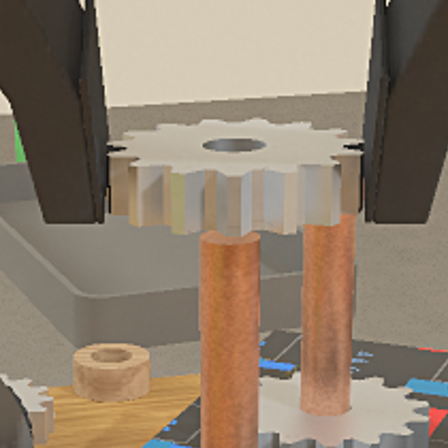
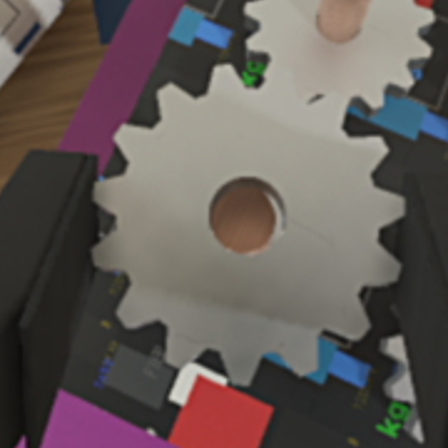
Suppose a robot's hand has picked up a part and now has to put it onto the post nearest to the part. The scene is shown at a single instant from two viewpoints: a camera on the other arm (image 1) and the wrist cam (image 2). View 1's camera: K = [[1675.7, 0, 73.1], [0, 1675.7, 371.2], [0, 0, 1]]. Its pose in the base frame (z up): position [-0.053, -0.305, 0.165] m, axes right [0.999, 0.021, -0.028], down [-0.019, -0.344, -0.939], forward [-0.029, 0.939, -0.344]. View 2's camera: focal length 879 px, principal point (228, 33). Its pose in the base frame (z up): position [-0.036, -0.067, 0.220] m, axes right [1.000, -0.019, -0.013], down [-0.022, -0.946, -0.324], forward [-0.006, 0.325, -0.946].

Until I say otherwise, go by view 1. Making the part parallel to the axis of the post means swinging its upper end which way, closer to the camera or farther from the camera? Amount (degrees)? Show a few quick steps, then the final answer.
If it were straight, the part would be seen about 76° from end-on
It's seen about 76° from end-on
Its upper end leans 76 - 76 = 0°
So: 0°

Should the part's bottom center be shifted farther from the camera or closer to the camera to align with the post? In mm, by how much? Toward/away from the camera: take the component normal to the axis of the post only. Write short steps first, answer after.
Bottom at (234, 202), post at (230, 236)
Gap along the axis ≈ 5.8 mm
Pushed straight on, it lands at (233, 238)
Its miss has a component of 2.4 px closer to the camera
Scale that way ≈ 1.73 px/mm
Offset = 2.4 / 1.73 = 1.4 mm
So: 1.4 mm farther
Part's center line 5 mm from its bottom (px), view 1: (234, 170)
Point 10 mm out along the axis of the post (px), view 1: (230, 173)
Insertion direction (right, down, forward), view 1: [0.03, 0.94, 0.34]
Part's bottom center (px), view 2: (246, 223)
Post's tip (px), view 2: (242, 218)
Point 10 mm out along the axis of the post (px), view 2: (243, 208)
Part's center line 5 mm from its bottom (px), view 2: (247, 219)
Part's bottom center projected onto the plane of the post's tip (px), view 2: (246, 228)

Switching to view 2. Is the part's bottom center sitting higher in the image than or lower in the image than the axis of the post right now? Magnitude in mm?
1.4 mm lower

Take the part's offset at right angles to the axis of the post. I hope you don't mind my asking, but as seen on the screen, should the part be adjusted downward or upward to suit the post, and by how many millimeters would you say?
Upward, 1.4 mm
